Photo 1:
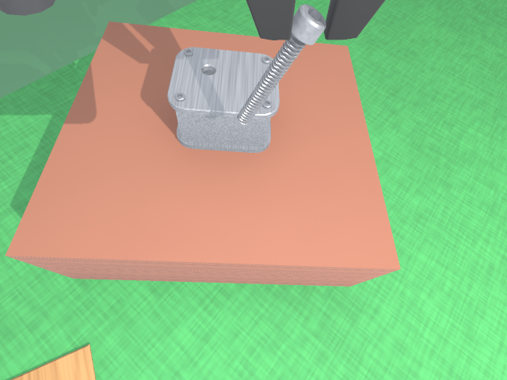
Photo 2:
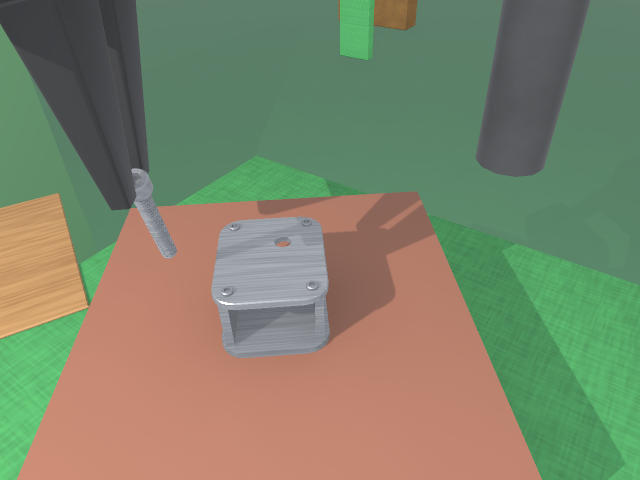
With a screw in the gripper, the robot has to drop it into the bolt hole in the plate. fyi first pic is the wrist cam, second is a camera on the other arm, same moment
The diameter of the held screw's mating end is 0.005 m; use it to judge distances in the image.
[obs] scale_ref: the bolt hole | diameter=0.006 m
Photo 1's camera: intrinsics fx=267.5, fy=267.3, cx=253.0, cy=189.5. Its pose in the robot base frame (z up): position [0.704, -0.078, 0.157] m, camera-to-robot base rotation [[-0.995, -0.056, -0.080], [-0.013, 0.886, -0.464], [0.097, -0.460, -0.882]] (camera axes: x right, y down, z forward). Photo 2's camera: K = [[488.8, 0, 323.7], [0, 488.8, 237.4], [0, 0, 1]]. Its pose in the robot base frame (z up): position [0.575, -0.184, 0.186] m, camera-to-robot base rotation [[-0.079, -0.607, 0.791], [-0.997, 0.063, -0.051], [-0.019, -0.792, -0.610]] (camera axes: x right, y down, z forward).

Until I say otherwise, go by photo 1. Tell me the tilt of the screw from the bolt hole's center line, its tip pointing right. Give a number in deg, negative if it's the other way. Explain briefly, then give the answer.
Tip at [242, 119]
30 mm back along its center line: [293, 46]
If it were straight, that would be at [250, 34]
The difference has a component of 44.1 px right
At about 3.94 px/mm, that's 44.1 / 3.94 = 11.2 mm
Its rear end leans asin(11.2 / 30) = 22° that way, so its tip points left
Answer: -22
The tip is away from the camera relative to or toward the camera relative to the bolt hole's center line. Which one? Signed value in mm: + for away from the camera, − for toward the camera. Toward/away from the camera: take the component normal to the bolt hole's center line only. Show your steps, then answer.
Photo 1: tip at [242, 119], bolt hole at [208, 69]
Photo 2: tip at [169, 252], bolt hole at [283, 240]
Let g be the gap along the axis, d the offset away from photo 1's camera, and s the offset to the right in photo 1
s ≈ 13.0 mm
In photo 1 it looks -15.6 mm out along the axis: 0.78 g + 0.62 d - 0.04 s = -15.6
In photo 2 it looks -36.8 mm across the axis (right is positive): 1.0 d + 0.02 s = -36.8
Solving: g = 10.1 mm, d = -37.1 mm
Answer: -37.1
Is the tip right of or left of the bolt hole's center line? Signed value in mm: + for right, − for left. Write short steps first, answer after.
Tip at [242, 119], bolt hole at [208, 69]
Gap along the axis ≈ 10.2 mm
Pushed straight in, it lands at [241, 138]
Its miss has a component of 32.1 px right
Scale that way ≈ 2.47 px/mm
Offset = 32.1 / 2.47 = 13.0 mm
Answer: 13.0
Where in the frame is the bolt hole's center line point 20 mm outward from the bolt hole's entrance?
[206, 23]
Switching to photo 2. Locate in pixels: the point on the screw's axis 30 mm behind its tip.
[142, 198]
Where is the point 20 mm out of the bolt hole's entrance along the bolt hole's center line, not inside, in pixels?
[278, 194]
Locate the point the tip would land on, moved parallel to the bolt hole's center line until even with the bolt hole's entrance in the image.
[175, 275]
